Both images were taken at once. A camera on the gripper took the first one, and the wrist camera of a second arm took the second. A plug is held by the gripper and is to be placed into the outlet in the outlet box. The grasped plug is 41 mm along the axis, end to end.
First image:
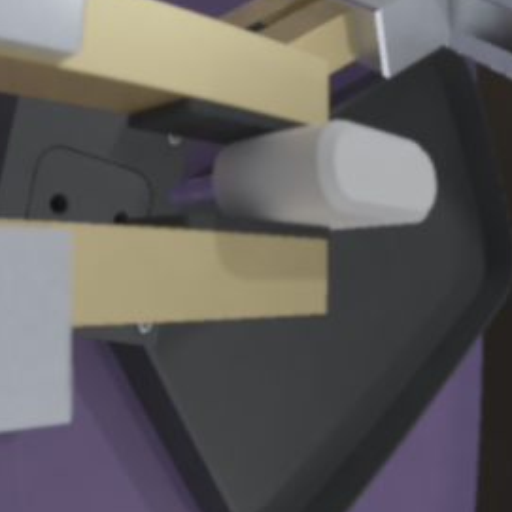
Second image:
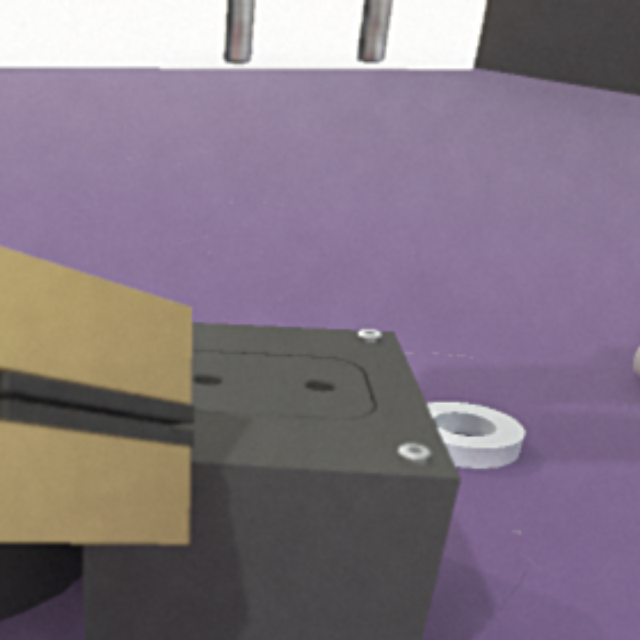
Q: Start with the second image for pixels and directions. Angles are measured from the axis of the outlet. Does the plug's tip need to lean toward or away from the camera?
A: It needs to lean toward the camera.
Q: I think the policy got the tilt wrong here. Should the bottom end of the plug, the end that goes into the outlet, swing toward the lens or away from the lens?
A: toward
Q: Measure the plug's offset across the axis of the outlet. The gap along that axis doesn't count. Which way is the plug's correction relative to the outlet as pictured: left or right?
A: Left
